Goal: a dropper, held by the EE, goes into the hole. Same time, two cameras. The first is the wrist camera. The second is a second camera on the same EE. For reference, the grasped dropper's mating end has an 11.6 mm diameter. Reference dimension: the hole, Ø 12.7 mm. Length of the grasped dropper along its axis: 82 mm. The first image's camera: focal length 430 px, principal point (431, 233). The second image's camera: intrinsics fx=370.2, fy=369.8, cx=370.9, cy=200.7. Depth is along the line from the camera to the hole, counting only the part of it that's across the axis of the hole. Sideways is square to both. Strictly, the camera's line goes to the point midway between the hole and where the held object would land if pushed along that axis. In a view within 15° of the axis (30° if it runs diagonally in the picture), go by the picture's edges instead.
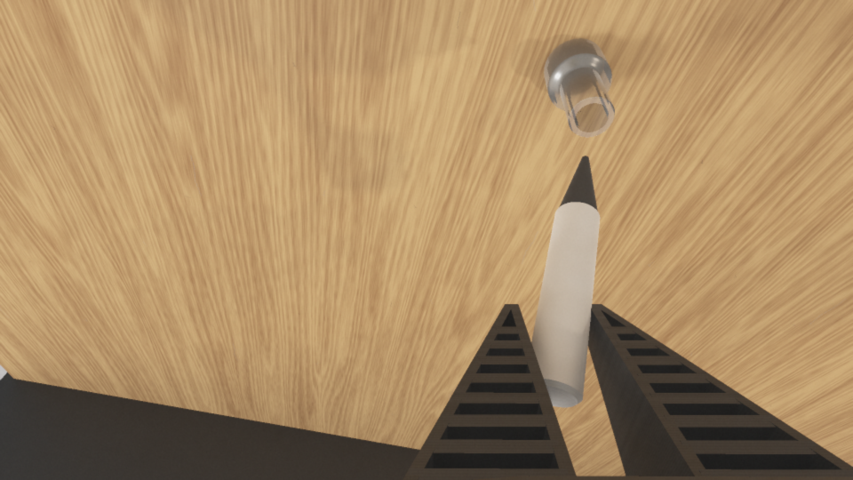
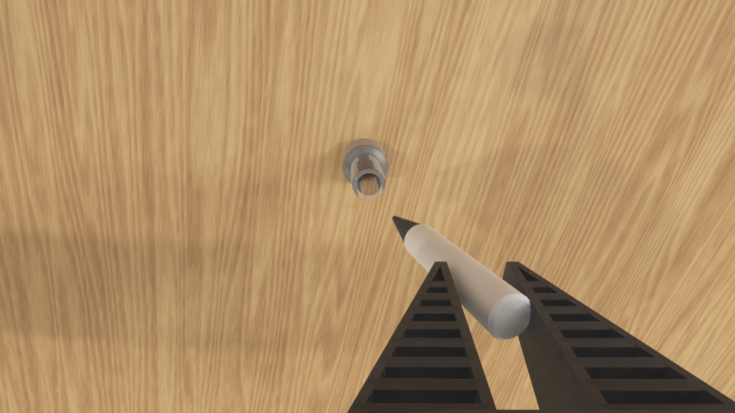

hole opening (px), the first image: (591, 118)
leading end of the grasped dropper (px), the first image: (585, 158)
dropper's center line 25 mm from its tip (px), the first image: (577, 211)
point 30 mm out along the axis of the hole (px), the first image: (606, 161)
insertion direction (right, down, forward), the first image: [0.09, -0.69, 0.72]
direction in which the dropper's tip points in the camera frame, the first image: [0.30, -0.74, 0.60]
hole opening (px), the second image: (368, 184)
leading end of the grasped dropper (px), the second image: (394, 218)
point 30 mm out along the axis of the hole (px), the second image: (373, 207)
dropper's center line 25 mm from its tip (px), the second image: (417, 237)
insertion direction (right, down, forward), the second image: [-0.08, -0.38, 0.92]
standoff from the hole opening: 34.8 mm
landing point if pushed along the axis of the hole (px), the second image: (385, 190)
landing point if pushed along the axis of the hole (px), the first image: (570, 108)
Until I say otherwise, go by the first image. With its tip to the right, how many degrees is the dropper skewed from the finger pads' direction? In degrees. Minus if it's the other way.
17
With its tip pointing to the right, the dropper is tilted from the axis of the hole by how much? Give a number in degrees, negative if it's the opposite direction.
14
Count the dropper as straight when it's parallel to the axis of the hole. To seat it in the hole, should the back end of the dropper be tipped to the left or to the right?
right
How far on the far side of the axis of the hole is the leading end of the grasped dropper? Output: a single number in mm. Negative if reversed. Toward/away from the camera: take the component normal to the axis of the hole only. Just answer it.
-7.5
